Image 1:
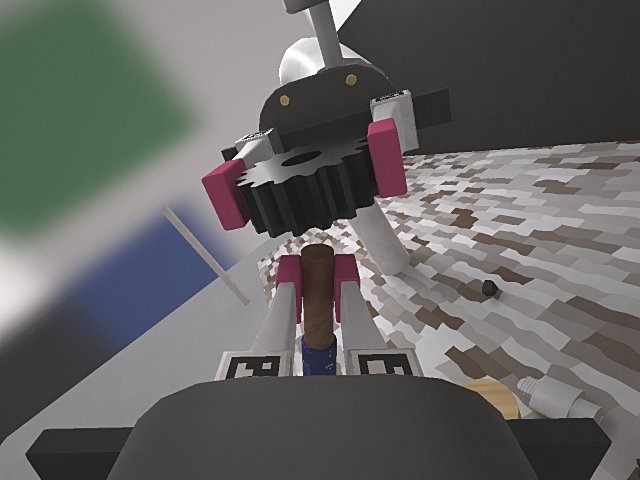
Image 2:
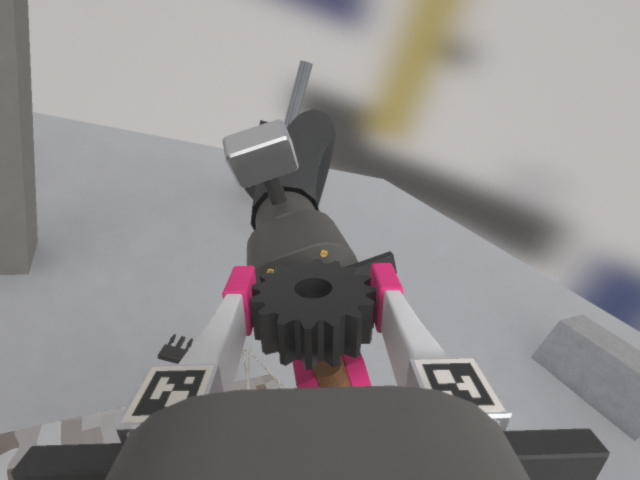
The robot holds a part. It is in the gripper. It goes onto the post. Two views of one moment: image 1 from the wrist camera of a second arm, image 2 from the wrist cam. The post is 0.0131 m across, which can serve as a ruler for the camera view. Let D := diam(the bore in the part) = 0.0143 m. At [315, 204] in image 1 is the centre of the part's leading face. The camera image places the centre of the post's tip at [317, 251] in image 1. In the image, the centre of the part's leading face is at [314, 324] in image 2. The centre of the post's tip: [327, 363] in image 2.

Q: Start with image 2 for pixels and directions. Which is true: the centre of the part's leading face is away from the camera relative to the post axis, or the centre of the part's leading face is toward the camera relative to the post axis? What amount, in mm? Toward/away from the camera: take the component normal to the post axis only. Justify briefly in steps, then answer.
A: Image 2: leading end at [314, 324], post at [327, 363]
Image 1: leading end at [315, 204], post at [317, 251]
Let g be the gap along the axis, d the offset away from image 2's camera, and s the offset to the right in image 2
s ≈ 0.4 mm
In image 2 it looks 15.4 mm out along the axis: 0.69 g + 0.72 d = 15.4
In image 1 it looks 16.7 mm out along the axis: 0.88 g - 0.48 d - 0.02 s = 16.7
Solving: g = 20.1 mm, d = 2.1 mm
=> Away, 2.1 mm
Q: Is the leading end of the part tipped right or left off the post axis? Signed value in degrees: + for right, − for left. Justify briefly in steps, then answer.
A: Leading end at [314, 324]
10 mm back along its center line: [313, 303]
If it were straight, that would be at [306, 305]
The difference has a component of 6.9 px right
At about 2.61 px/mm, that's 6.9 / 2.61 = 2.6 mm
Its rear end leans asin(2.6 / 10) = 15° that way, so its leading end points left
=> -15
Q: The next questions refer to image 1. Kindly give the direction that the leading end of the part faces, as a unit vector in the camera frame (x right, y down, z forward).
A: [0.28, 0.86, 0.44]
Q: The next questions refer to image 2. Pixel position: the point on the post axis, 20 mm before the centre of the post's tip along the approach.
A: [314, 328]
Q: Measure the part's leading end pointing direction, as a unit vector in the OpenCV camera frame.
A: [0.01, 0.91, 0.41]
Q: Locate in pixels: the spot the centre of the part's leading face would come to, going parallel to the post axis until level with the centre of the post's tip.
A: [326, 359]
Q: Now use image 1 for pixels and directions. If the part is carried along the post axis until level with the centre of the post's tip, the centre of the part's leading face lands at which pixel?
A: [316, 253]
